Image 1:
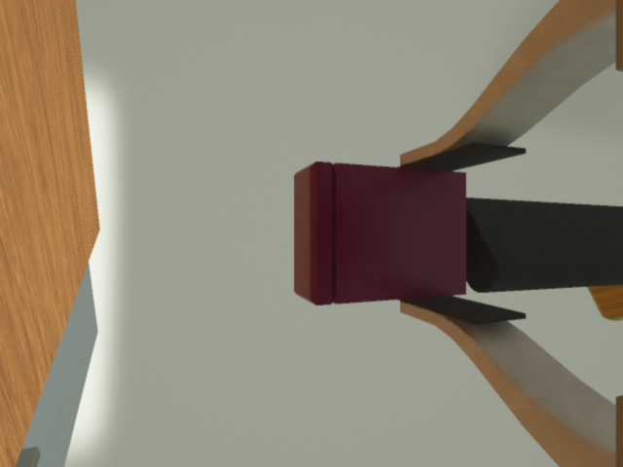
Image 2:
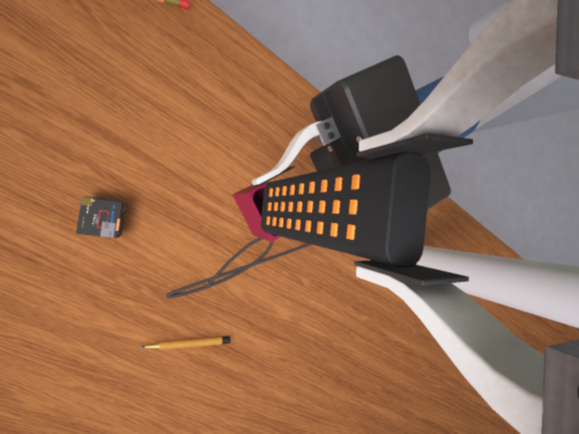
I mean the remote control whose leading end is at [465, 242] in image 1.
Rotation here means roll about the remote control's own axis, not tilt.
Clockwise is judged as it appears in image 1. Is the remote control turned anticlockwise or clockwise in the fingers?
anticlockwise
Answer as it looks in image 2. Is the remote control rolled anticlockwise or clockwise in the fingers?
clockwise
